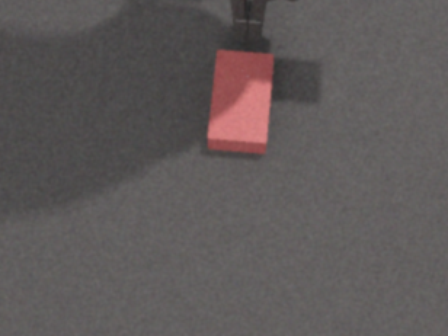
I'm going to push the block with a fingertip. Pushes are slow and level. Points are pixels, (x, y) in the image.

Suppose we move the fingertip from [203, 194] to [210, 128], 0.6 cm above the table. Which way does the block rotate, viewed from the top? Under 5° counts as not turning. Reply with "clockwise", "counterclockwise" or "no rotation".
clockwise
